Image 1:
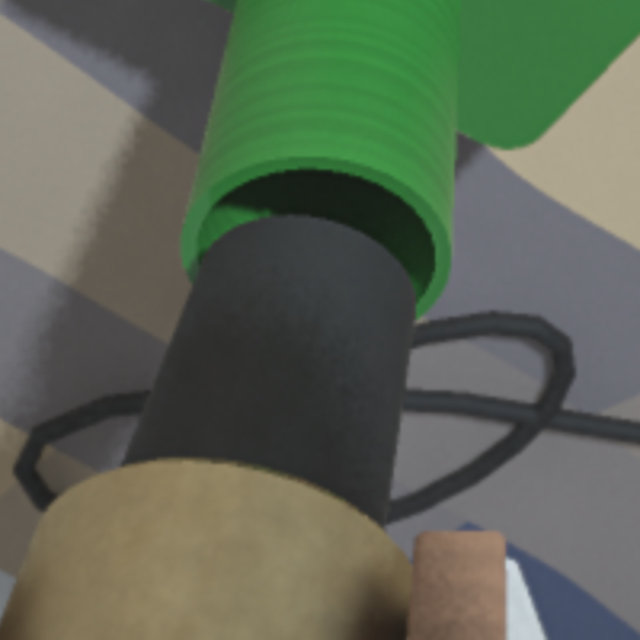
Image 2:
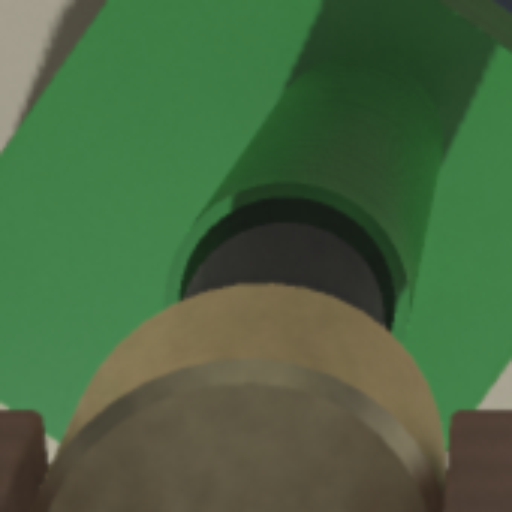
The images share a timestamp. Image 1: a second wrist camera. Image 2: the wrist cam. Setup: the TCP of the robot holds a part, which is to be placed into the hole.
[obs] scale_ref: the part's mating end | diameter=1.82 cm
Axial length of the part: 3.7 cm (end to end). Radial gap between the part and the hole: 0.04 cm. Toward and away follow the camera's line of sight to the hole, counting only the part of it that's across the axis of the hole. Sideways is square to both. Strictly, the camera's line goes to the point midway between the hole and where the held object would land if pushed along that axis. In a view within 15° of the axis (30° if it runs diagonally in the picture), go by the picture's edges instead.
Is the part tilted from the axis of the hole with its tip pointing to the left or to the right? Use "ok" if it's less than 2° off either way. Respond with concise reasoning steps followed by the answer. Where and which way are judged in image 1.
Tip at x=307, y=295
20 mm back along its center line: x=245, y=529
If it were straight, that would be at x=275, y=531
The difference has a component of 30.0 px to the left
At about 15.3 px/mm, that's 30.0 / 15.3 = 2.0 mm
Its back end leans asin(2.0 / 20) = 6° that way, so its tip points to the right
Answer: Right

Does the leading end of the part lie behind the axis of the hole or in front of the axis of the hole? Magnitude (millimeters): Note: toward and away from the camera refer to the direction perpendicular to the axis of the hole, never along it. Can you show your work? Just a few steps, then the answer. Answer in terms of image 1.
Image 1: tip at x=307, y=295, hole at x=316, y=256
Image 2: tip at x=282, y=322, hole at x=287, y=303
Let g be the gap along the axis, d the offset away from image 1's camera, and s the offset to the right in image 1
s ≈ -0.3 mm
In image 1 it looks 2.9 mm out along the axis: 0.73 g + 0.68 d = 2.9
In image 2 it looks 1.5 mm out along the axis: 0.4 g - 0.89 d + 0.22 s = 1.5
Solving: g = 4.0 mm, d = 0.0 mm
Answer: 0.0 mm
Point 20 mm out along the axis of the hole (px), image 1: x=286, y=478
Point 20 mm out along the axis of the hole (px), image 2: x=240, y=413
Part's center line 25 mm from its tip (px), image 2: x=255, y=476
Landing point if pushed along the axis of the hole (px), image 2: x=290, y=303
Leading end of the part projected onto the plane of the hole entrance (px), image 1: x=312, y=256
